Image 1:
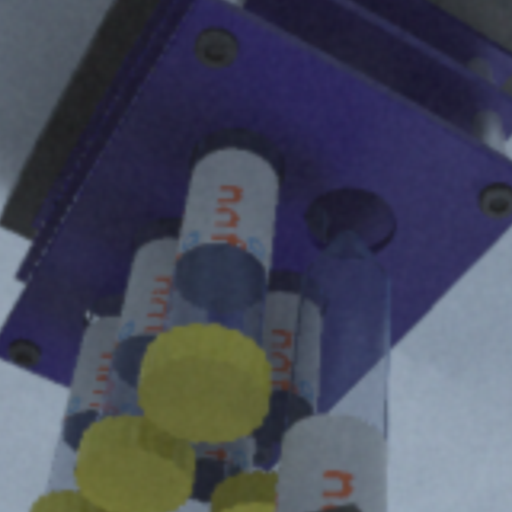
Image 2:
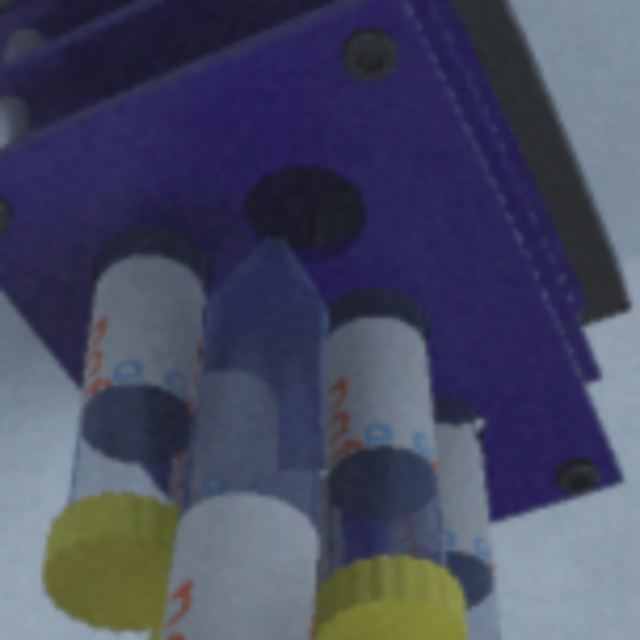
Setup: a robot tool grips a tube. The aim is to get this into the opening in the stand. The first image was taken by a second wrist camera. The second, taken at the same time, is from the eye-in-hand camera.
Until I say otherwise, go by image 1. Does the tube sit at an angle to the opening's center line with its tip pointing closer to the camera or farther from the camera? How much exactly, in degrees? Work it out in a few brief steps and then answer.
Tip at [348, 238]
30 mm back along its center line: [339, 387]
If it were straight, that would be at [345, 395]
The difference has a component of 7.9 px closer to the camera
At about 5.41 px/mm, that's 7.9 / 5.41 = 1.5 mm
Its back end leans asin(1.5 / 30) = 3° that way, so its tip points farther from the camera
Answer: 3 deg farther

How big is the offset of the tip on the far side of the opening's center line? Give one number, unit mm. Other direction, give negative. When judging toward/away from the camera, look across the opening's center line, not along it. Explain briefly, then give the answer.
Image 1: tip at [348, 238], opening at [350, 224]
Image 2: tip at [273, 248], opening at [303, 216]
Let g be the gap along the axis, d the offset away from image 1's camera, and s the offset to the right in image 1
s ≈ -0.2 mm
In image 1 it looks 2.1 mm out along the axis: 0.63 g + 0.77 d = 2.1
In image 2 it looks -3.4 mm across the axis (right is positive): 0.83 d + 0.56 s = -3.4
Solving: g = 8.2 mm, d = -4.0 mm
Answer: -4.0

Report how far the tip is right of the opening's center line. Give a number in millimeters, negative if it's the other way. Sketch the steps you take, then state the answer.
Tip at [348, 238], opening at [350, 224]
Gap along the axis ≈ 8.1 mm
Pushed straight in, it lands at [349, 204]
Its miss has a component of 1.1 px left
Scale that way ≈ 6.65 px/mm
Offset = 1.1 / 6.65 = 0.2 mm
Answer: -0.2

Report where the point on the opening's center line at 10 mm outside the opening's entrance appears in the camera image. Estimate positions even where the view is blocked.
[349, 268]

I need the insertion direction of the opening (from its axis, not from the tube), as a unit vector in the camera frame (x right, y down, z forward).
[0.08, -0.70, 0.71]

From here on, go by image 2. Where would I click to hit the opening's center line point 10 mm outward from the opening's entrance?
[305, 273]

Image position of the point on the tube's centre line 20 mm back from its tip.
[262, 378]

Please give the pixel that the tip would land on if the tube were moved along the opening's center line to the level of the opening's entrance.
[273, 202]

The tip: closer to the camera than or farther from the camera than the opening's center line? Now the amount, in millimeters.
2.0 mm closer

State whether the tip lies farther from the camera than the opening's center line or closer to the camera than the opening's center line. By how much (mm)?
2.0 mm closer
